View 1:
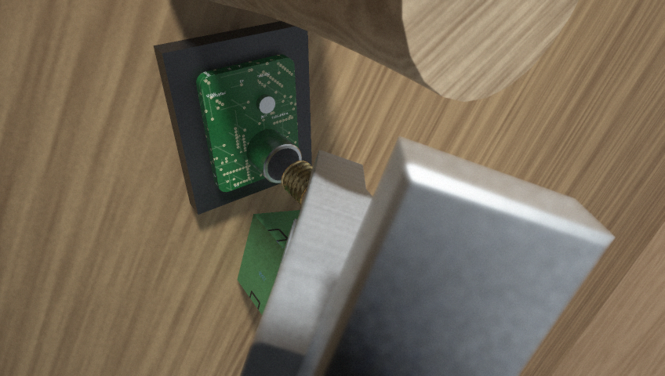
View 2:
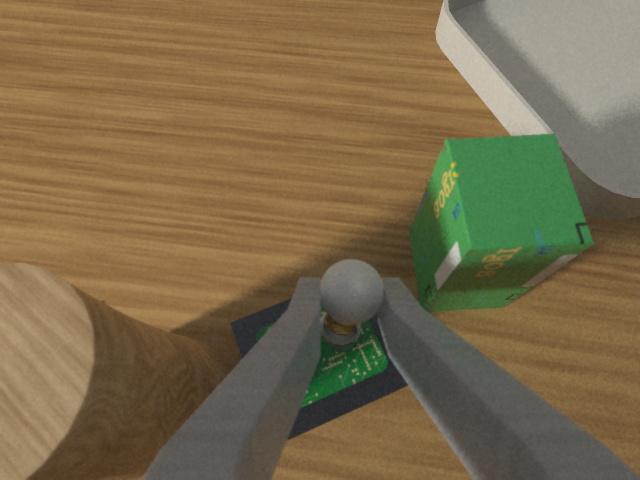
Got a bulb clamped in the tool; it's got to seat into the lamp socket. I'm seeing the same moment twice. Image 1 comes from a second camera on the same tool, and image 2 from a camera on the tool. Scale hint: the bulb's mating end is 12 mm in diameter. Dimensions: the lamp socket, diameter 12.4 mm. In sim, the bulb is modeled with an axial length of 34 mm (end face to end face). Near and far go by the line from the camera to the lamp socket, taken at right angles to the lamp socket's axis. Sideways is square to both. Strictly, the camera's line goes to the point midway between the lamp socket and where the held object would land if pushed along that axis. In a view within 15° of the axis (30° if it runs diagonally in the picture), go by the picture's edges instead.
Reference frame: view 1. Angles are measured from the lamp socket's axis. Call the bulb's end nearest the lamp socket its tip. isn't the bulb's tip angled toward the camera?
yes
